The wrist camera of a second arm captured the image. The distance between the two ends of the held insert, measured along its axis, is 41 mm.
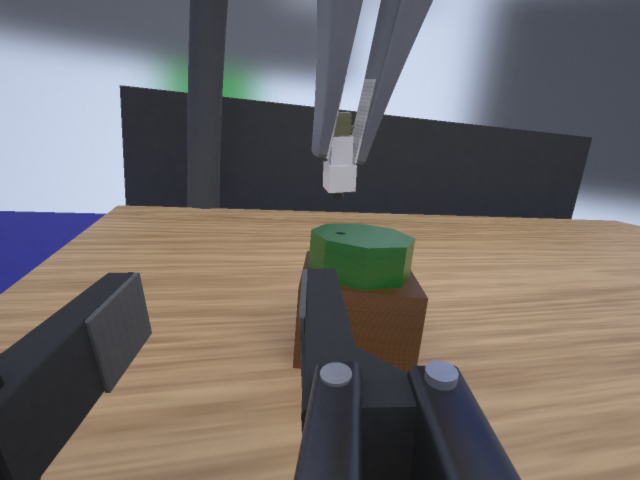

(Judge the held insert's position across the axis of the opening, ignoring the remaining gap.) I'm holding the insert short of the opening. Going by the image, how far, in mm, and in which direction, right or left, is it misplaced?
3 mm, left
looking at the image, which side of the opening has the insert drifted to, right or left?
left
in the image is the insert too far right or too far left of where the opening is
too far left
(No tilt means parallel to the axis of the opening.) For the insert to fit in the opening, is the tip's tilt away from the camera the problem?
Yes
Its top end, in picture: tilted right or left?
left
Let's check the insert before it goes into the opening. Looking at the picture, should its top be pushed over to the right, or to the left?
Right
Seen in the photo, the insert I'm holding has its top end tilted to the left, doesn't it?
Yes
